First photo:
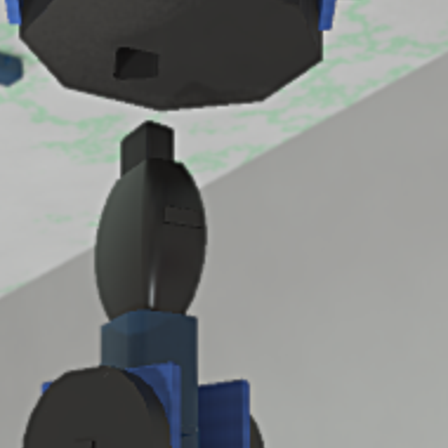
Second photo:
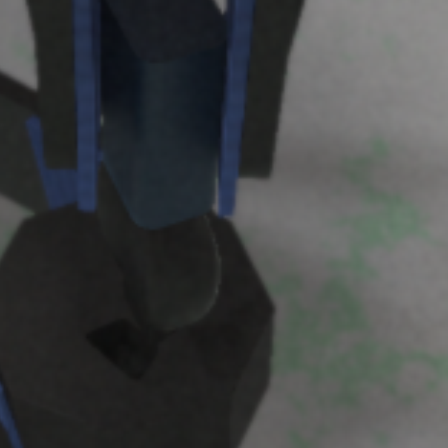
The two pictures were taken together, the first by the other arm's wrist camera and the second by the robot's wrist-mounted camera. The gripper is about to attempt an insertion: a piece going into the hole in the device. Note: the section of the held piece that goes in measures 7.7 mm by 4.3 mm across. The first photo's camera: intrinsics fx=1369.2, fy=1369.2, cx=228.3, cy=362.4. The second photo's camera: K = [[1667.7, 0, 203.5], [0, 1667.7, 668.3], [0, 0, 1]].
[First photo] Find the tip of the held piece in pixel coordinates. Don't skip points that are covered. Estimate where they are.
(149, 132)
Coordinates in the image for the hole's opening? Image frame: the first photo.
(137, 64)
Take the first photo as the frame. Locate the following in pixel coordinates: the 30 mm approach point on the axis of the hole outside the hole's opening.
(128, 314)
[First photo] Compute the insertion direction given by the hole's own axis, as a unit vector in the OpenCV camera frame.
[0.02, -0.97, 0.23]
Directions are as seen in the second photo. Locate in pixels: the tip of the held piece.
(154, 315)
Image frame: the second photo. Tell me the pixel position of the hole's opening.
(125, 346)
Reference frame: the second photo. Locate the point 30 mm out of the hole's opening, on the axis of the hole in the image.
(112, 167)
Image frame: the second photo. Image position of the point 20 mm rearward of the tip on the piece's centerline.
(158, 196)
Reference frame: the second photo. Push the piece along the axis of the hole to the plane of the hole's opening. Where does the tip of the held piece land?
(155, 352)
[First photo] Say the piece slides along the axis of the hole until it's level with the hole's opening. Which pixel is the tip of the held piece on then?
(151, 76)
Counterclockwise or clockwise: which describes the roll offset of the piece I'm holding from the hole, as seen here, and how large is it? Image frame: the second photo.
Clockwise, 20.8°.
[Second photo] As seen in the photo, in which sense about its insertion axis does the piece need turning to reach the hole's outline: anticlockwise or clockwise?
anticlockwise
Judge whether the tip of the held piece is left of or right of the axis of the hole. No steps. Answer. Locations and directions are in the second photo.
Right
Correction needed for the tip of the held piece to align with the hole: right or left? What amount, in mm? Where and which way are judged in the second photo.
3.3 mm left
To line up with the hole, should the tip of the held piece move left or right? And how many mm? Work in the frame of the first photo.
1.6 mm left
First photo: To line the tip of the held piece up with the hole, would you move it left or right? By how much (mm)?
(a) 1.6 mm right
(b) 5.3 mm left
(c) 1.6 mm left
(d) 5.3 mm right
c
